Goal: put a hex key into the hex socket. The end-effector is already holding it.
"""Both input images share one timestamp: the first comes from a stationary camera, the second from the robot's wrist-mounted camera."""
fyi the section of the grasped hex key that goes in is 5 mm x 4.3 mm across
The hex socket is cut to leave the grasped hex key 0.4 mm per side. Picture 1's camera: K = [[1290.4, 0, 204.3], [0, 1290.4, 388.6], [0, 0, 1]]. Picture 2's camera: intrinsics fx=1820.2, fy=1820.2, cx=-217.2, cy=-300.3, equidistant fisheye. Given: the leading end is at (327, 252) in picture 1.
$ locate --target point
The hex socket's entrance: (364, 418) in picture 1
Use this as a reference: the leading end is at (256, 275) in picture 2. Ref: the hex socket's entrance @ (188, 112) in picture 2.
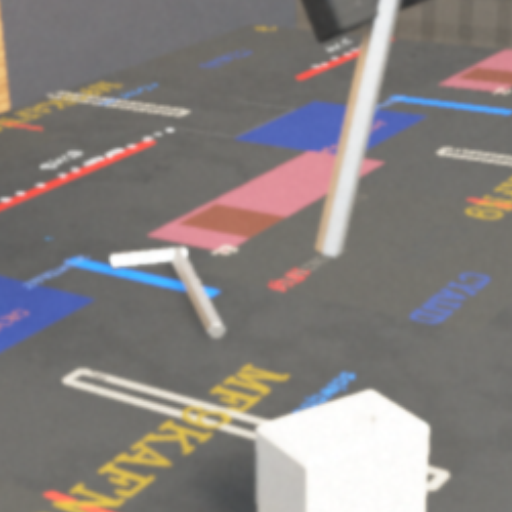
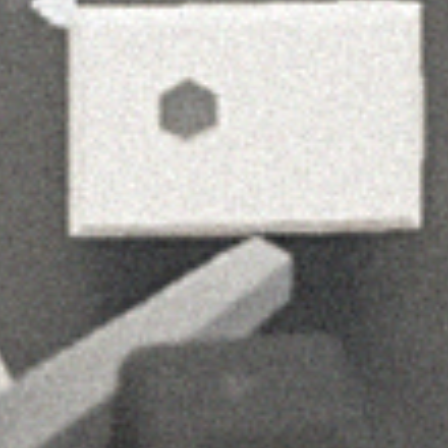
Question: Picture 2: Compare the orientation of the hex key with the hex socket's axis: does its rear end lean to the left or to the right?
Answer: Left
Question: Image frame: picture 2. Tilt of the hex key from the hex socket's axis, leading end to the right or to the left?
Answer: Right
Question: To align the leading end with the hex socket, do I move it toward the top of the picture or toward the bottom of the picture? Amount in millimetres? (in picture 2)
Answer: Up, 8.1 mm
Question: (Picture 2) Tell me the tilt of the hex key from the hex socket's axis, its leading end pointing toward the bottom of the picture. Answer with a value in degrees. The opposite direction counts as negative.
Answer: +1
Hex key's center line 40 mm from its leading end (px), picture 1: (377, 38)
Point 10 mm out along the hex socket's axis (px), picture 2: (191, 121)
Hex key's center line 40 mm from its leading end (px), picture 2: (76, 406)
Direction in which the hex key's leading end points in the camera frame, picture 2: [0.43, 0.16, 0.89]
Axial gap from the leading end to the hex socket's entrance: 32.9 mm
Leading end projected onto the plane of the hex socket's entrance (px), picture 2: (231, 211)
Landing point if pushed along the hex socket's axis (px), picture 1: (326, 407)
